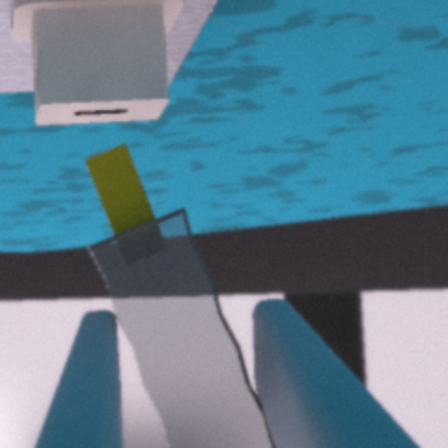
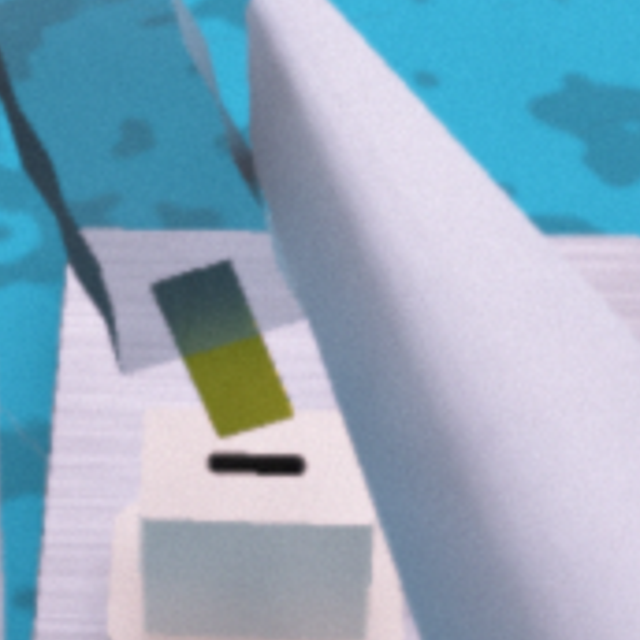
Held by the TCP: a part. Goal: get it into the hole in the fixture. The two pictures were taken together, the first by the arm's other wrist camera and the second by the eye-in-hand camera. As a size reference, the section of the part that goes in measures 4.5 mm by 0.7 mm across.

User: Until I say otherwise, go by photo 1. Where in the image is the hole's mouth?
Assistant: [100, 112]

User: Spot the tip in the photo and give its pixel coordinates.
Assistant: [105, 151]

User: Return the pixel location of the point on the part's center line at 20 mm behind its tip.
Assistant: [177, 333]

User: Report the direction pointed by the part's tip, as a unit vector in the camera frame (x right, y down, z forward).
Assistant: [-0.37, -0.93, 0.01]

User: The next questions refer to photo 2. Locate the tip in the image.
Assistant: [256, 424]

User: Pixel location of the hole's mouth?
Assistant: [256, 464]

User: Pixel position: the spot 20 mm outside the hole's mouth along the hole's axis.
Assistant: [261, 189]

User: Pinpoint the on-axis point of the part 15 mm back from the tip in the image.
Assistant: [169, 227]

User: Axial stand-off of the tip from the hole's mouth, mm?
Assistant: 4.4 mm

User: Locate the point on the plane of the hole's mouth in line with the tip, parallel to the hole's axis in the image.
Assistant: [255, 481]

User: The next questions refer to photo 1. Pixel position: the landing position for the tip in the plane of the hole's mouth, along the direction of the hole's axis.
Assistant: [102, 109]

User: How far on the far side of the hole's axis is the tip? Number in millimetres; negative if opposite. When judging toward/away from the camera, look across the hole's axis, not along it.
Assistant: -1.4

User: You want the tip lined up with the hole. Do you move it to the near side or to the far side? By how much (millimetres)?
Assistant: 1.4 mm to the far side

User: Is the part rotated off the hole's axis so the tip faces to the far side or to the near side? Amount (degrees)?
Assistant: 1.2° to the near side
